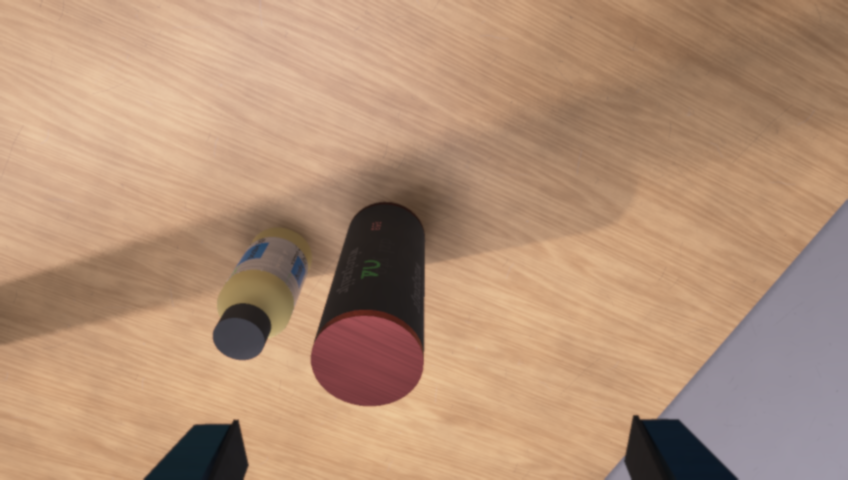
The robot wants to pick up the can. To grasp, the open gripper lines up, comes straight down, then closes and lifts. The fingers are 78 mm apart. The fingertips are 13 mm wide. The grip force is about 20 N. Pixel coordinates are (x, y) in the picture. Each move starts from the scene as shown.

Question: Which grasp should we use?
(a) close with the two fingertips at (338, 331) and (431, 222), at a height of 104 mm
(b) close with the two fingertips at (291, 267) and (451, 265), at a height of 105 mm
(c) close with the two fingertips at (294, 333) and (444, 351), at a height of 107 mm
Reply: (c)
